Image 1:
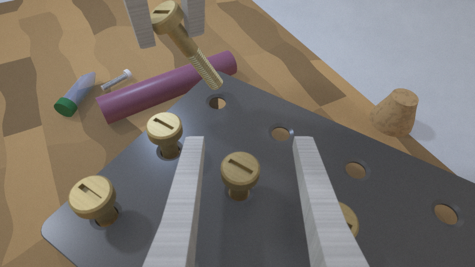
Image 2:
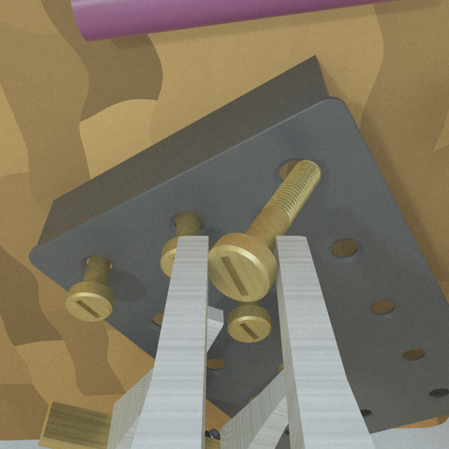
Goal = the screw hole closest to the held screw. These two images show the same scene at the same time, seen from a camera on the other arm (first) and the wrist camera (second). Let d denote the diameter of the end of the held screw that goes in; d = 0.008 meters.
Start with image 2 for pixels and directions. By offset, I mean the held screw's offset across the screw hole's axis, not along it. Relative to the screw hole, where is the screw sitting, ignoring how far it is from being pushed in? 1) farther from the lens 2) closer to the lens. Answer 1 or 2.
2
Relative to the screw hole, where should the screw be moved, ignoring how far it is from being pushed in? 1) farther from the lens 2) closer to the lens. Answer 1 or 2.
1
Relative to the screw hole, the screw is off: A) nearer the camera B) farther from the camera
A
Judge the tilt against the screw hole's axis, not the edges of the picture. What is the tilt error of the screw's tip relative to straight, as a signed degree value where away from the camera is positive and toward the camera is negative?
+13°
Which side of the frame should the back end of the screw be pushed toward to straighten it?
Right
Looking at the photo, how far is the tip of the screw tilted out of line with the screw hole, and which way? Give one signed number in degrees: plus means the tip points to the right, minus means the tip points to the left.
24°
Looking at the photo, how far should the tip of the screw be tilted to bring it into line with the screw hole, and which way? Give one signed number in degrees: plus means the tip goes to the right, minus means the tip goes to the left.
-24°
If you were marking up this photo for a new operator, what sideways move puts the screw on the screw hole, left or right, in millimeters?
Left, 3.9 mm
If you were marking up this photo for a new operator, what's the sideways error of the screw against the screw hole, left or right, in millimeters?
Right, 3.9 mm
